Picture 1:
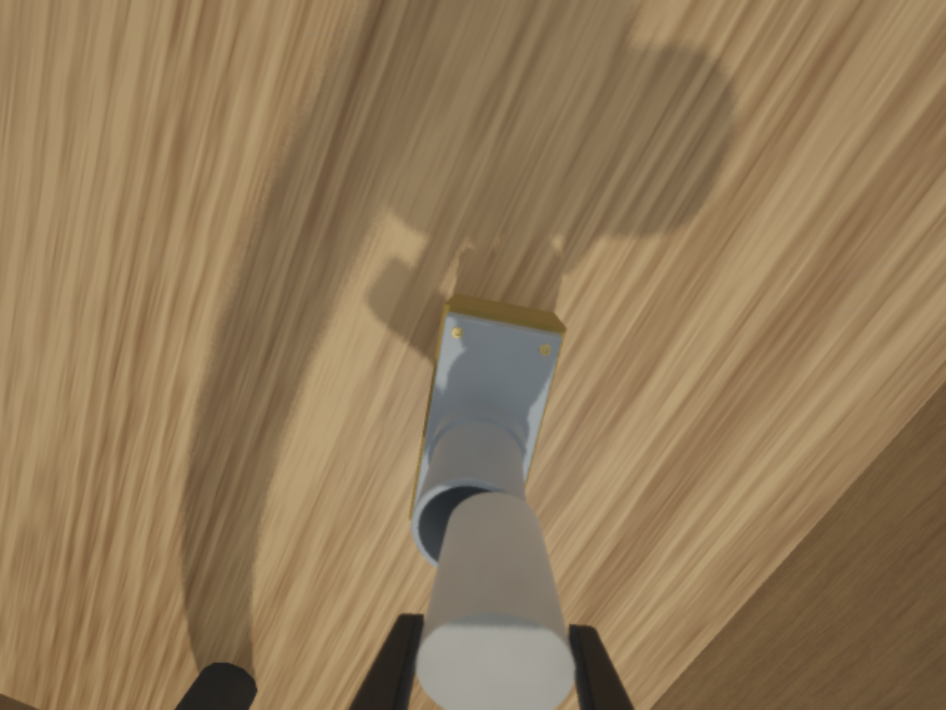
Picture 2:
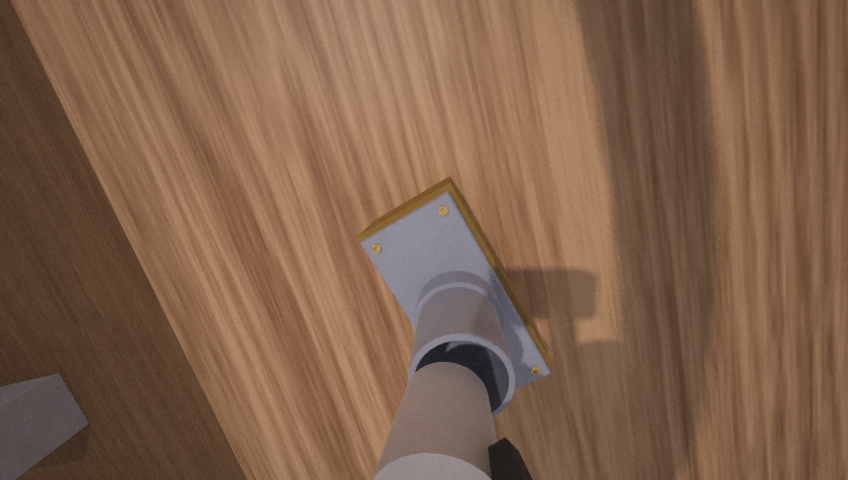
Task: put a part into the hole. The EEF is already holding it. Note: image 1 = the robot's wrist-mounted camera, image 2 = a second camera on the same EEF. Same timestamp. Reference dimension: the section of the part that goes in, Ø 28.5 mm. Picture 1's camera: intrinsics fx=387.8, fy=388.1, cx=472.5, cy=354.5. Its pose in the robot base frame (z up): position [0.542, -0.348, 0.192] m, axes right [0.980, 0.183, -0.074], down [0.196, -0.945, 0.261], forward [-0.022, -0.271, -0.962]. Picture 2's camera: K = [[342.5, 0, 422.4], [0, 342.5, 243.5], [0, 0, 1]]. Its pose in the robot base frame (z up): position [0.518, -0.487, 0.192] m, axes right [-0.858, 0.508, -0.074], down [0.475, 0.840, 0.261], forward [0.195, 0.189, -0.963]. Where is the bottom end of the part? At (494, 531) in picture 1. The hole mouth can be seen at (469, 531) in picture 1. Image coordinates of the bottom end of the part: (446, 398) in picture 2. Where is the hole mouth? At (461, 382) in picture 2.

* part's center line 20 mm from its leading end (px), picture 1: (494, 596)
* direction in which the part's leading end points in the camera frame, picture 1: [0.05, -0.31, 0.95]
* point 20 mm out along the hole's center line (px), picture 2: (463, 433)
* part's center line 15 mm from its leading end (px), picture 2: (443, 435)
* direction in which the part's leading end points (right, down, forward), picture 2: [0.13, -0.24, 0.96]
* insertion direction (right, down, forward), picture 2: [0.07, -0.26, 0.96]
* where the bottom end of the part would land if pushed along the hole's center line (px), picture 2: (446, 396)
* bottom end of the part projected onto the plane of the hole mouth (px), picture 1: (494, 529)

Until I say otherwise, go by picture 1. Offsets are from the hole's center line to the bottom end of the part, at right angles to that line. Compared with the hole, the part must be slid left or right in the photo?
Left

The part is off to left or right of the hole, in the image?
Right

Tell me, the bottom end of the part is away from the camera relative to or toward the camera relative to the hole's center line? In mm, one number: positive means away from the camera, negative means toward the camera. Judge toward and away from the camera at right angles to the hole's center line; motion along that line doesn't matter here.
-1.6

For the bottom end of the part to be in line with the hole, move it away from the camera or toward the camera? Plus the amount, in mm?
1.6 mm away

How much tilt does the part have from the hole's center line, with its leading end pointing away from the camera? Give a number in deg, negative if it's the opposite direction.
-3

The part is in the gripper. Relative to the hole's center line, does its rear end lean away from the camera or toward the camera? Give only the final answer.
away

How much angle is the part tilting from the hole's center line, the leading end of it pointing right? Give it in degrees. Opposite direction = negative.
-2

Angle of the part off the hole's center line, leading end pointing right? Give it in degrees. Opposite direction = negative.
-2
